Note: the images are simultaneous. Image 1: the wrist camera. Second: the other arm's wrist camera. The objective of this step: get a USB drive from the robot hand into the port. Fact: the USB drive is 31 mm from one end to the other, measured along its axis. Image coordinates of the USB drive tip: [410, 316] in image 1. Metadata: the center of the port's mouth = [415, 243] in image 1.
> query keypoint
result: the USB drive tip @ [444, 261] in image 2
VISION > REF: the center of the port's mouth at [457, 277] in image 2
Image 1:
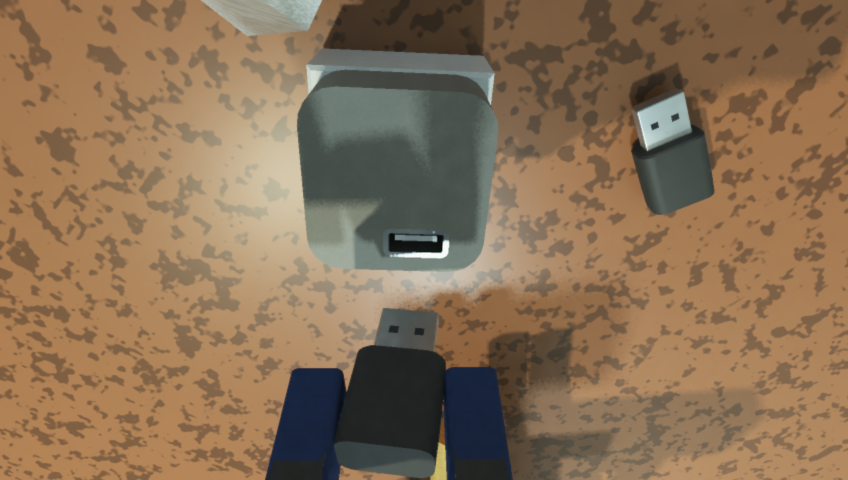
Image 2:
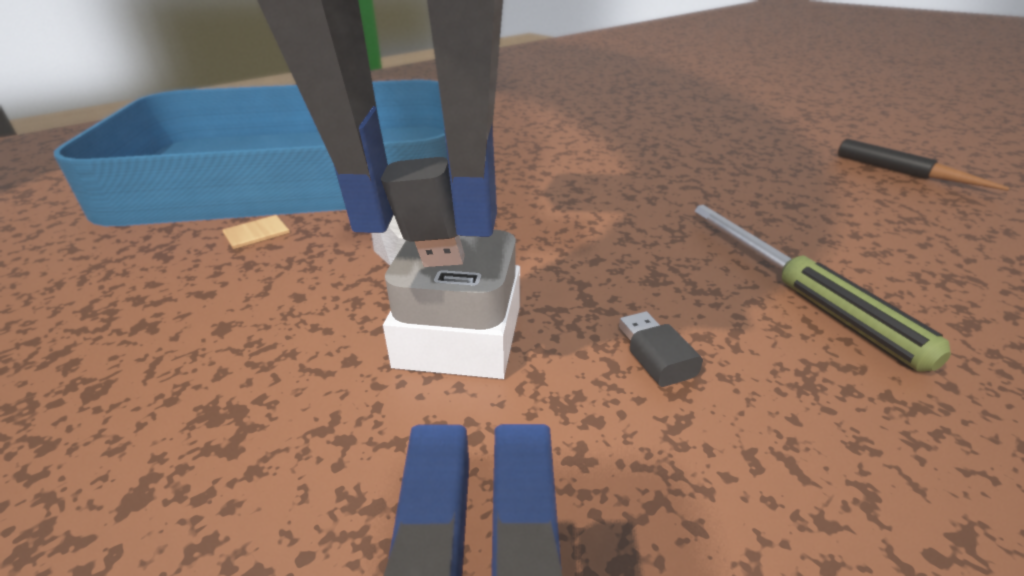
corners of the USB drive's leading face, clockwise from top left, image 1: [382, 306], [438, 311], [438, 325], [384, 320]
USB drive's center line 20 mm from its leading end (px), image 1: [395, 399]
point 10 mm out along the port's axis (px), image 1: [415, 268]
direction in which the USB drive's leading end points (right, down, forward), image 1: [0.12, -0.65, 0.75]
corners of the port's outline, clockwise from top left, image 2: [441, 272], [477, 275], [474, 283], [437, 280]
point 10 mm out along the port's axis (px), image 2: [455, 251]
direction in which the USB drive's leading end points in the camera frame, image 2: [0.16, 0.71, 0.68]
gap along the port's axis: 12.8 mm
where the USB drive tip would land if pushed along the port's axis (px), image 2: [447, 296]
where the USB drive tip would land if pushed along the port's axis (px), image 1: [411, 281]

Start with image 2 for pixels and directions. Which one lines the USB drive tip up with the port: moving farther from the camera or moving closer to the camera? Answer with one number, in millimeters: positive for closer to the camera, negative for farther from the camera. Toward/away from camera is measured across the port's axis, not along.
-10.0

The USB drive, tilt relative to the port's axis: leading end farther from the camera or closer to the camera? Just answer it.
farther

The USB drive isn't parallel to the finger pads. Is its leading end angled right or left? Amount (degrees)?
7° right

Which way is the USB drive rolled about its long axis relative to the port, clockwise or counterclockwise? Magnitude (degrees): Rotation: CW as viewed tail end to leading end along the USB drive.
3° counterclockwise

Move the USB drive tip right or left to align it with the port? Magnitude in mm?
3.7 mm right

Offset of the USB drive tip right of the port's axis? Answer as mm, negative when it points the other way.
-3.7
